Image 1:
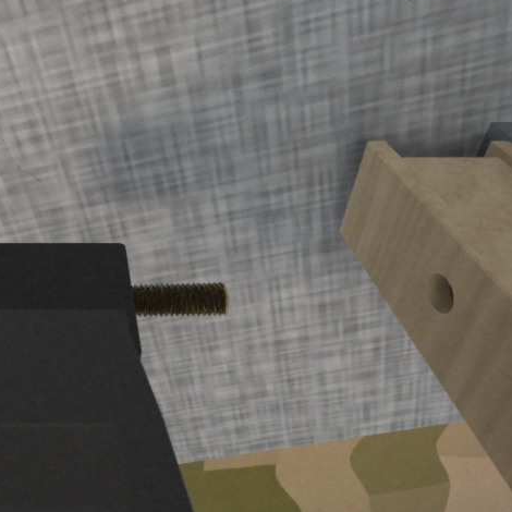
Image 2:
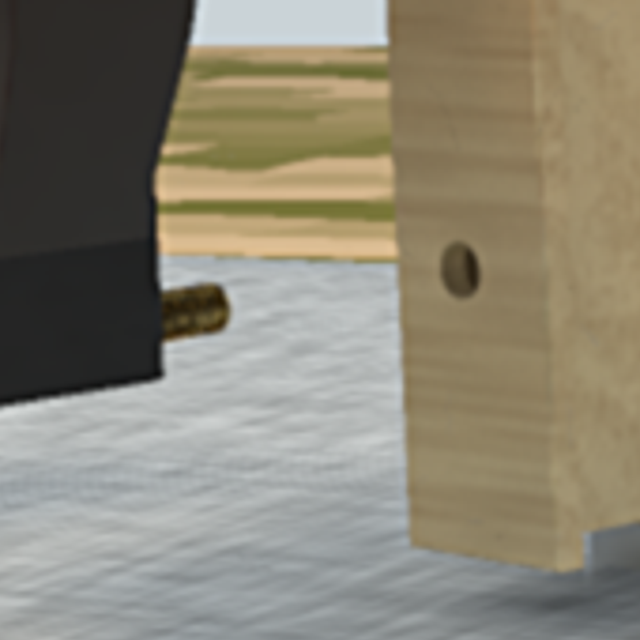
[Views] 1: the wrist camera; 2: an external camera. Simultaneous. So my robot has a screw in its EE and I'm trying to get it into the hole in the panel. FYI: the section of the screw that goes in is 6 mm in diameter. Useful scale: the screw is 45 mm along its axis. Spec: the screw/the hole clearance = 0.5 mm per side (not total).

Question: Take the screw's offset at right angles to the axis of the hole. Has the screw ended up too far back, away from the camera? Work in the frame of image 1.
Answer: Yes

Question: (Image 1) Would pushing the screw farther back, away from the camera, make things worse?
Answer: Yes

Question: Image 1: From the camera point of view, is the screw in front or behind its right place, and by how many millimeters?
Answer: Behind, 0.6 mm

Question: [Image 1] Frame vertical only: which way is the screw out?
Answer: Toward the bottom

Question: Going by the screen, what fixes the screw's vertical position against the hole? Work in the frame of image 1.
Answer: Bring it higher

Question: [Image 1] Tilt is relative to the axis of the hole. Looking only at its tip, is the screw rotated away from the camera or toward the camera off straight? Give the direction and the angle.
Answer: Toward the camera, 2°

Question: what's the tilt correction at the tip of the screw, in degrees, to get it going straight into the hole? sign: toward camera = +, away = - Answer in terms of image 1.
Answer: -2°

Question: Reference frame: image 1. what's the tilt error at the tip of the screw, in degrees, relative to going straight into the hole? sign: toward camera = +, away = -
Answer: +2°
